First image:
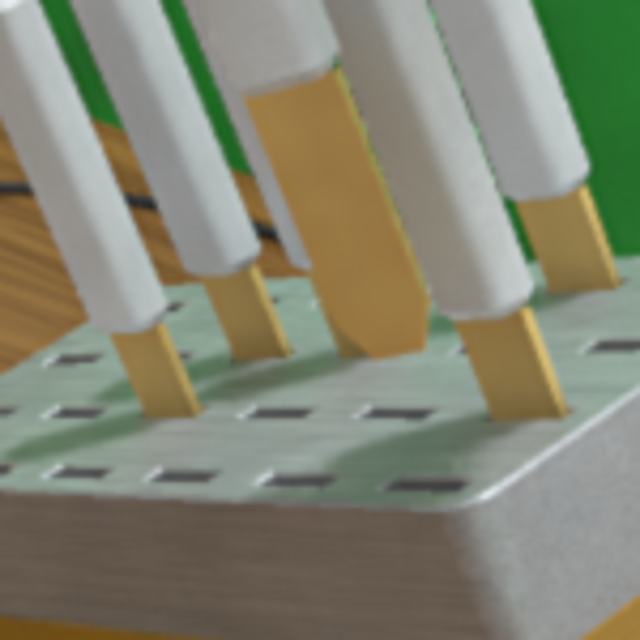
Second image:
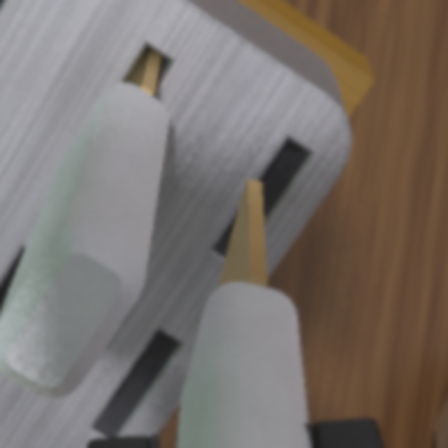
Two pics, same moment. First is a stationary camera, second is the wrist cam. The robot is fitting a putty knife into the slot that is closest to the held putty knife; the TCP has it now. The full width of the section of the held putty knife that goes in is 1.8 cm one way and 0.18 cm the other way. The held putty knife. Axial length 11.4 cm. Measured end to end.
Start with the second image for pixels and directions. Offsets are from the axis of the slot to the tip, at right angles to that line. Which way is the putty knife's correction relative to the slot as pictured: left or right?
Right
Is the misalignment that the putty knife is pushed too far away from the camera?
No
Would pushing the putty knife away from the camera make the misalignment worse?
No
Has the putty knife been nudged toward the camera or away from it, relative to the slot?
Toward it
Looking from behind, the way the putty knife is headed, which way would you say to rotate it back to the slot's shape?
Clockwise.
